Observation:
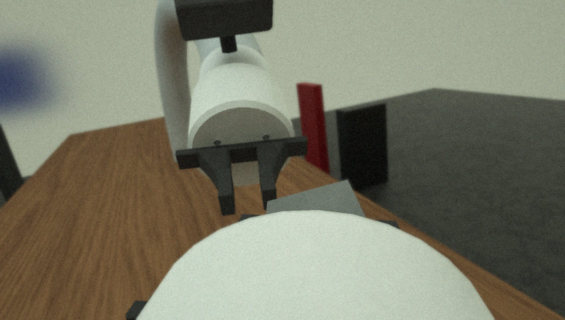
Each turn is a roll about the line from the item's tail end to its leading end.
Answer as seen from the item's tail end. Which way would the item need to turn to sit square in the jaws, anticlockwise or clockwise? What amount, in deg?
16 deg clockwise
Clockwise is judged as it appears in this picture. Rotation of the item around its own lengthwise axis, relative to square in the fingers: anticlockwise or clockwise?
anticlockwise
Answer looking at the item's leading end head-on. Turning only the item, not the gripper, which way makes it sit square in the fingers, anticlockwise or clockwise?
anticlockwise
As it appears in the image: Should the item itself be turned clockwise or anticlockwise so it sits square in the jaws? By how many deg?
16 deg clockwise
